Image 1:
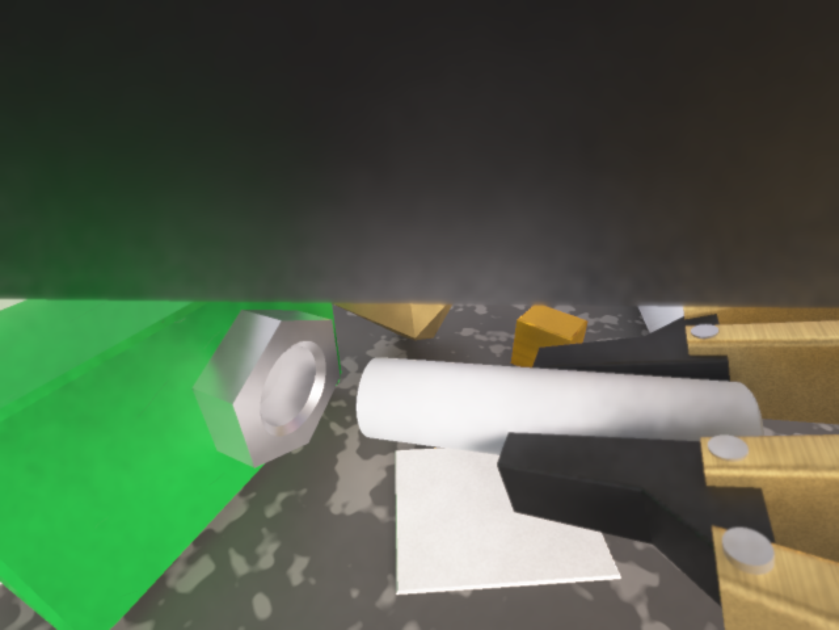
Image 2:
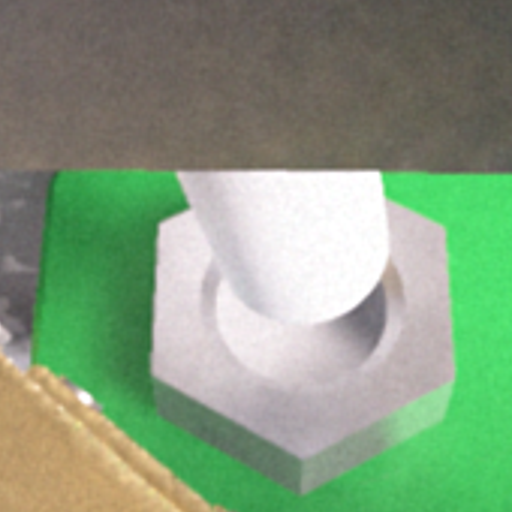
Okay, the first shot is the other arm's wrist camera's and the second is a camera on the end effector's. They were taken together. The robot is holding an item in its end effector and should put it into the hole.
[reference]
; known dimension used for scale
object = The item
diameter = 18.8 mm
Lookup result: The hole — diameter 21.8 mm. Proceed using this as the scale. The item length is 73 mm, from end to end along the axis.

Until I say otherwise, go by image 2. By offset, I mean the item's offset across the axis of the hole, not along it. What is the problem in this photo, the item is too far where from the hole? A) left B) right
A
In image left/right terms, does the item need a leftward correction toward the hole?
No
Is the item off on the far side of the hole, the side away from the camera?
No
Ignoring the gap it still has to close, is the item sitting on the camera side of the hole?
Yes
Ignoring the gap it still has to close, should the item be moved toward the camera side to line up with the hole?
No
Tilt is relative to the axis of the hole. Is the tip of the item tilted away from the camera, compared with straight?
Yes
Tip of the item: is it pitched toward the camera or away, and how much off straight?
Away, 9°
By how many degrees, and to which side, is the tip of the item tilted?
7° to the right
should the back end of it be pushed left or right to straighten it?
right
